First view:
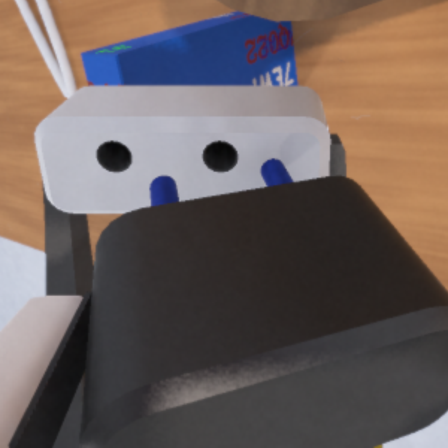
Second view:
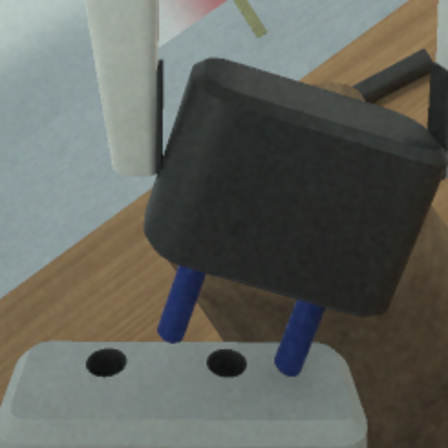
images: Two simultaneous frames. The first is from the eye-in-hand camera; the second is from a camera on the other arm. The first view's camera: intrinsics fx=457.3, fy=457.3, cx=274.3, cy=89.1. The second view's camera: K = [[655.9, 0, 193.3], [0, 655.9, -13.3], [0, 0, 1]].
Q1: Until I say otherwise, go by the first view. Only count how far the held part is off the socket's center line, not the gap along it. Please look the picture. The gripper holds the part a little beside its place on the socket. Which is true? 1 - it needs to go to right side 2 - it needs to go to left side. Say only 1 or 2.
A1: 2
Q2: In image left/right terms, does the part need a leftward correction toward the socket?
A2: Yes
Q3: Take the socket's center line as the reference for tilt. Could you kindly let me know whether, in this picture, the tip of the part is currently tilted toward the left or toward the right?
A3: The tip is tilted toward the left.
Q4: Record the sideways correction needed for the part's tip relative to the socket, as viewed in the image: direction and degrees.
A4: Right, 16.6°
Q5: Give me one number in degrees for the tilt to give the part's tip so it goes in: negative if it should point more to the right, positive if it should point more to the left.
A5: -16.6°
